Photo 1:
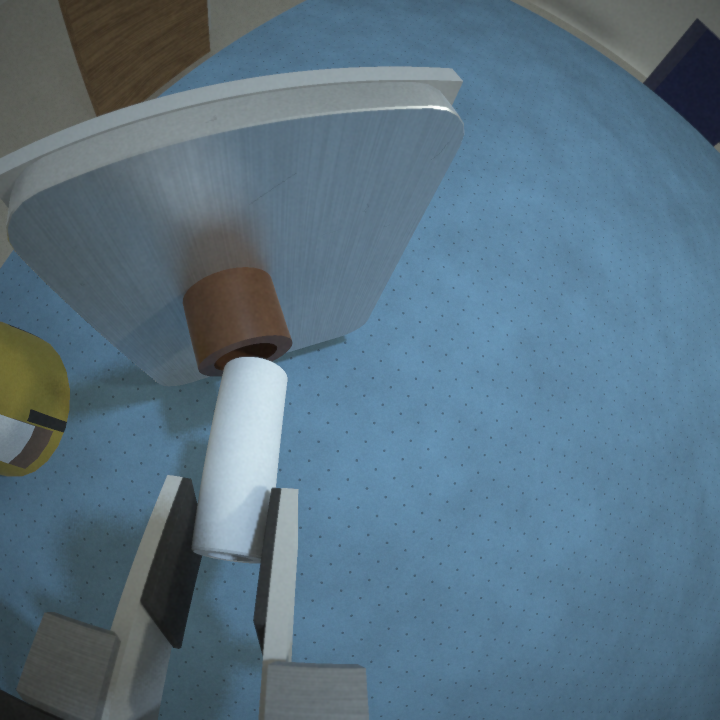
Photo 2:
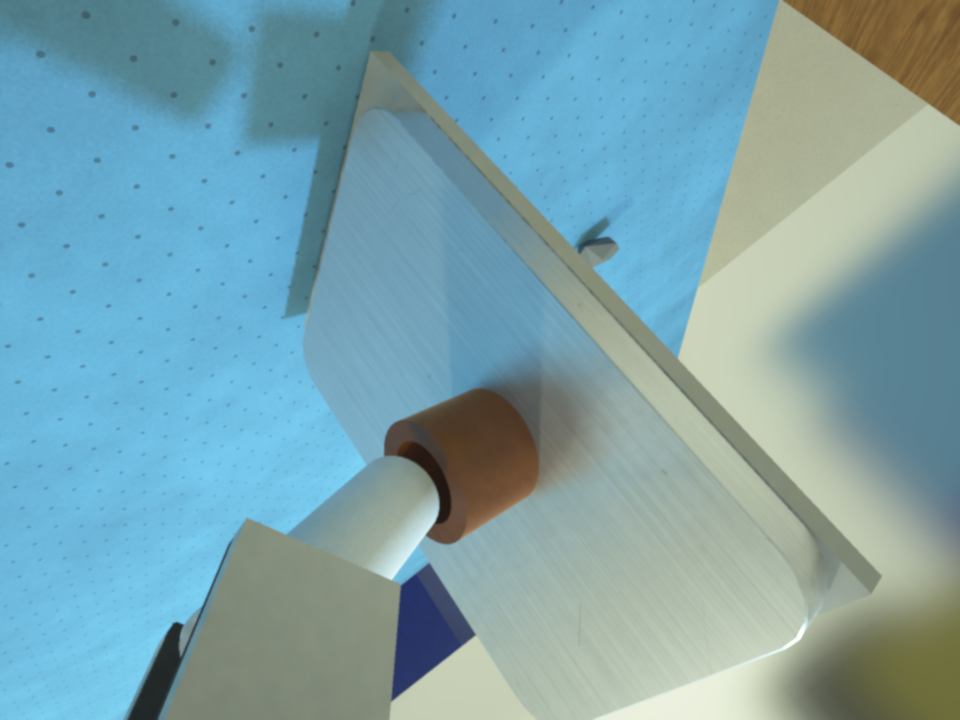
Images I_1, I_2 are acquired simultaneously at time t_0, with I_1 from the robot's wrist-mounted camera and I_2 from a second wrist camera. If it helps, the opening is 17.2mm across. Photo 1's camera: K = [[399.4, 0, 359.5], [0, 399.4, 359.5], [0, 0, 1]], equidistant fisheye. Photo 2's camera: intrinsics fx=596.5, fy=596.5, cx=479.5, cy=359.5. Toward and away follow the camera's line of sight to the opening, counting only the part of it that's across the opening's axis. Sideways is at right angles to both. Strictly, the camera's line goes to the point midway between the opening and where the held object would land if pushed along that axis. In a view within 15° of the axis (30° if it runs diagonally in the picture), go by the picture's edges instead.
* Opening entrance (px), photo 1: (245, 357)
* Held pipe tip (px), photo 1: (255, 376)
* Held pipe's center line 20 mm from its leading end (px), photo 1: (243, 448)
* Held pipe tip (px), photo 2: (397, 497)
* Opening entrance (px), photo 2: (422, 482)
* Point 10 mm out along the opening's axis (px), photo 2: (379, 505)
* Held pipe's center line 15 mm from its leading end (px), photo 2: (359, 538)
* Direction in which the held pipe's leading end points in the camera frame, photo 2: [0.30, -0.24, 0.92]
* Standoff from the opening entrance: 5.6 mm
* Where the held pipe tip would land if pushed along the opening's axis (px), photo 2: (420, 484)
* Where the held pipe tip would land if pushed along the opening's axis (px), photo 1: (249, 356)
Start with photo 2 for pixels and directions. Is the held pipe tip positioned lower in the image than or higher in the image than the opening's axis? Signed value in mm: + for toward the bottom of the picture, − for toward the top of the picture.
0.3
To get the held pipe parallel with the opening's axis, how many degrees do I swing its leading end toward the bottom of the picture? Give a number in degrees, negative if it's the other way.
12
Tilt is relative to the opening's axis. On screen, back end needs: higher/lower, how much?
Higher, 12°
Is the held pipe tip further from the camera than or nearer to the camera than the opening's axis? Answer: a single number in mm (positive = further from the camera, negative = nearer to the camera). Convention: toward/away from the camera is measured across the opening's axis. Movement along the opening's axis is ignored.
0.9
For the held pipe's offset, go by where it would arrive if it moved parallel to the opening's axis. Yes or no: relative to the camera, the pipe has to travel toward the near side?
Yes
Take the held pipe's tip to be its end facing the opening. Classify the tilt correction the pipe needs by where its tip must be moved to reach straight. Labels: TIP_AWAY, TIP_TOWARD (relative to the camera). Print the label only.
TIP_TOWARD
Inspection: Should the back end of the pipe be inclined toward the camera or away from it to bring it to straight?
The back end should be inclined 29° away from the camera.
